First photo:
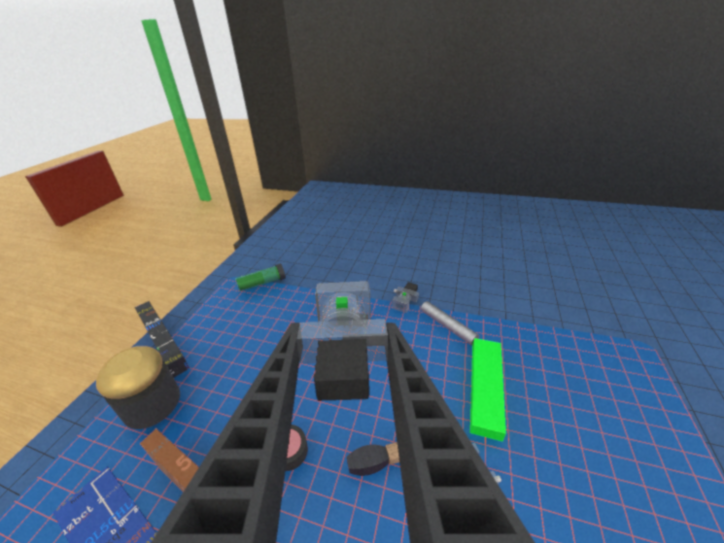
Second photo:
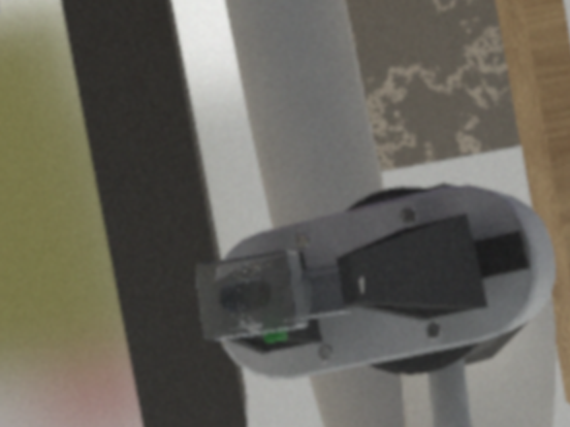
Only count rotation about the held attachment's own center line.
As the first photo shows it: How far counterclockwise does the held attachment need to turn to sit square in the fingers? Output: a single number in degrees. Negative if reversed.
-3
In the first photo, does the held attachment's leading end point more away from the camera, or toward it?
away
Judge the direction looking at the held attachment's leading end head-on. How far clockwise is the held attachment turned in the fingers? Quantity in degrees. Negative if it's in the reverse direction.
+3
